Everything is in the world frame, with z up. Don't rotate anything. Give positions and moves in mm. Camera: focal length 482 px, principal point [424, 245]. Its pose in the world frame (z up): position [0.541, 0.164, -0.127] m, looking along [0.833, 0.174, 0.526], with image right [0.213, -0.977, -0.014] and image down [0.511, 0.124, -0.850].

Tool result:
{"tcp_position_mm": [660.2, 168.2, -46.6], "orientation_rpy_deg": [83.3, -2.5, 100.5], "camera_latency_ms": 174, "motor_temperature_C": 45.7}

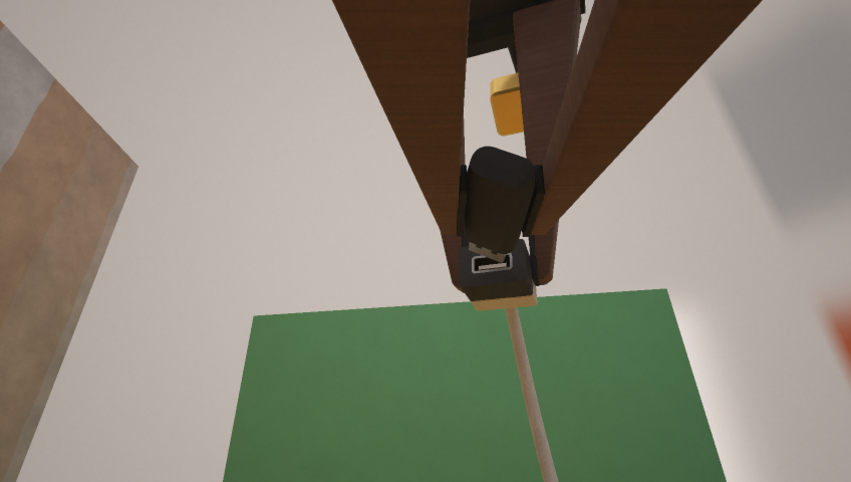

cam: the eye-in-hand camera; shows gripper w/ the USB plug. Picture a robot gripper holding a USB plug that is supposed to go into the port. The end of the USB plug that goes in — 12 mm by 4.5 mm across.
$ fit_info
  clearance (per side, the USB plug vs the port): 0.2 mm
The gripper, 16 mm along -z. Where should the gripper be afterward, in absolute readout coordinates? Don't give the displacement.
[660.2, 168.2, -62.6]
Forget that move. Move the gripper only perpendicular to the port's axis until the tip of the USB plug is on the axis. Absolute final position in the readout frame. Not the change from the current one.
[660.3, 168.2, -48.4]
